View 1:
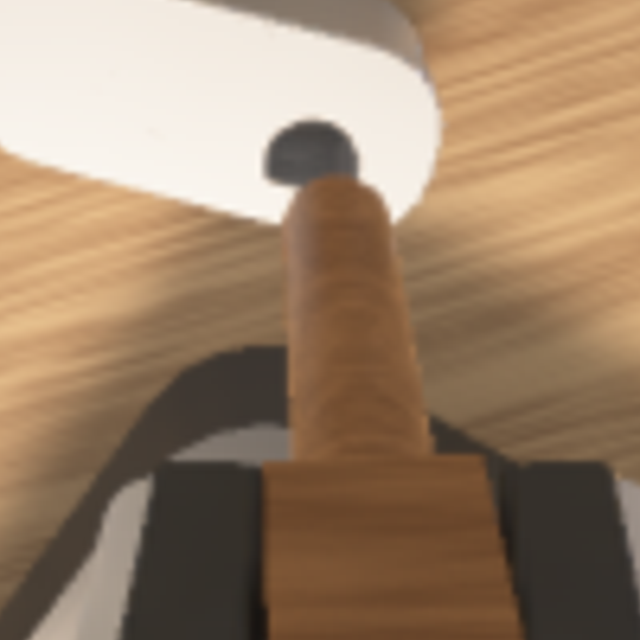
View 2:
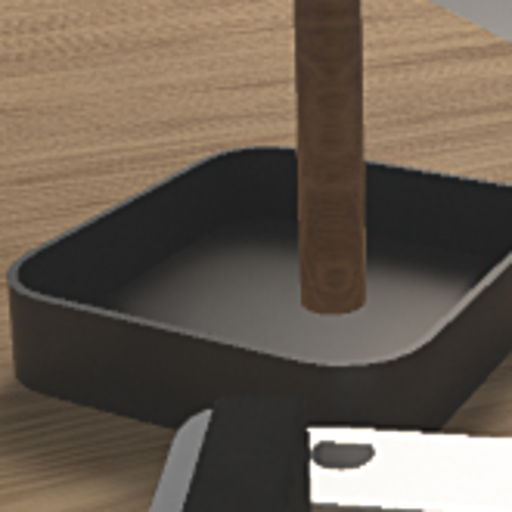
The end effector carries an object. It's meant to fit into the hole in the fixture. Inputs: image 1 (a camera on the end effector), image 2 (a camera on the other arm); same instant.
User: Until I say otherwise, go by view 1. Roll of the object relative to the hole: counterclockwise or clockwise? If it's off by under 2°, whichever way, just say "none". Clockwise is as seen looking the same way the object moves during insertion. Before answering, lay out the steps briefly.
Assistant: Across its tip, its midline runs from (285, 225) to (387, 223)
Matched to the hole, that would run from (287, 212) to (385, 236)
So it's rolled about 16° counterclockwise
=> counterclockwise
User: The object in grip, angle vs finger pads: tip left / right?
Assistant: left
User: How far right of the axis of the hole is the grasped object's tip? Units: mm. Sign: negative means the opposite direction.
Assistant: 2.3
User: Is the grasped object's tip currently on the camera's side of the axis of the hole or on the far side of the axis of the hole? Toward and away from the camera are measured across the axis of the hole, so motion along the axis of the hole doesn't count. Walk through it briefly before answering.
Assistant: View 1: tip at (336, 224), hole at (311, 165)
View 2: tip at (333, 302), hole at (342, 452)
Let g be the gap along the axis, d the offset away from view 1's camera, and s the offset to the right in view 1
s ≈ 2.3 mm
In view 1 it looks 7.1 mm out along the axis: 0.35 g + 0.94 d - 0.01 s = 7.1
In view 2 it looks 27.9 mm out along the axis: 0.86 g + 0.51 d - 0.09 s = 27.9
Solving: g = 36.2 mm, d = -5.9 mm
=> camera's side
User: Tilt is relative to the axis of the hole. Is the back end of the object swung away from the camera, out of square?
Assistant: Yes
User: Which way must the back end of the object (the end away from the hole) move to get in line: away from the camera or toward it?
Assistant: Toward it
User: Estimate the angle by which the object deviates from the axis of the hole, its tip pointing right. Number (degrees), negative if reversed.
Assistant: 0
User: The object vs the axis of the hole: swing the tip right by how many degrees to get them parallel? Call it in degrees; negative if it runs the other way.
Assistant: 0
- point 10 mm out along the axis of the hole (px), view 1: (314, 191)
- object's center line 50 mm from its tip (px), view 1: (362, 457)
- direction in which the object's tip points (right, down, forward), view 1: [-0.07, -0.31, 0.95]
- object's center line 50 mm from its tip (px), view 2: (328, 51)
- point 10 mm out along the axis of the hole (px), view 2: (341, 408)
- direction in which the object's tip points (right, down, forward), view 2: [0.00, 0.98, 0.20]
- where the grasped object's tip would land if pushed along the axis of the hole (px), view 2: (336, 469)
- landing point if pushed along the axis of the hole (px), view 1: (323, 122)
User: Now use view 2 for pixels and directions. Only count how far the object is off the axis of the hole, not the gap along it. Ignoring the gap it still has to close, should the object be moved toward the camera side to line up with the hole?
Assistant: No
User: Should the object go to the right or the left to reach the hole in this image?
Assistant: The right
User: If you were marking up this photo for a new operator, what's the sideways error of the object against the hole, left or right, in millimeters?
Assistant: Left, 1.2 mm
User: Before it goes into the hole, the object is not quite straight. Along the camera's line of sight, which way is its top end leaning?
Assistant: Away from the camera
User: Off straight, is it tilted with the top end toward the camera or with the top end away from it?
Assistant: Top away
